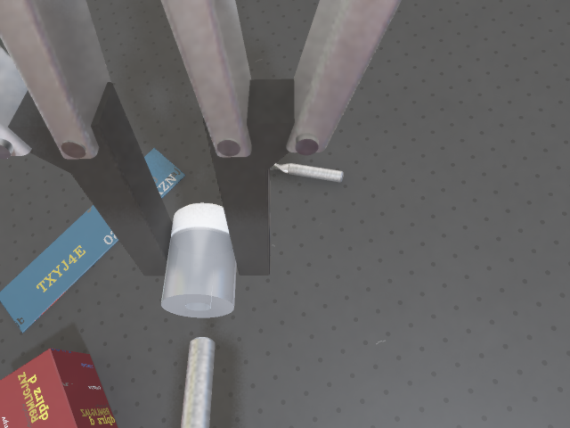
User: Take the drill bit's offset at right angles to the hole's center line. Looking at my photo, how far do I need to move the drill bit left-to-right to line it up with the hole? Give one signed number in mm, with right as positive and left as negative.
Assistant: -2.2 mm
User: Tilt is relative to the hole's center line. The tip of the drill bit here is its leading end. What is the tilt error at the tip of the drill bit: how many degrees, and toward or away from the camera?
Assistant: 6.5° away from the camera
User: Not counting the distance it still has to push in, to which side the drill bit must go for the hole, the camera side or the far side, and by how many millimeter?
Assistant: To the camera side, 2.9 mm.
